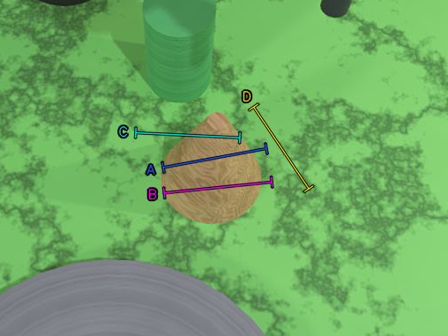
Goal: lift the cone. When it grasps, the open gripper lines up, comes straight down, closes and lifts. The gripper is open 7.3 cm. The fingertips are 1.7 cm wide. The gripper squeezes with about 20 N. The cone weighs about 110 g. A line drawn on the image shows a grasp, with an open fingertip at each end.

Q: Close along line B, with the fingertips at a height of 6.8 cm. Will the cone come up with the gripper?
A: No
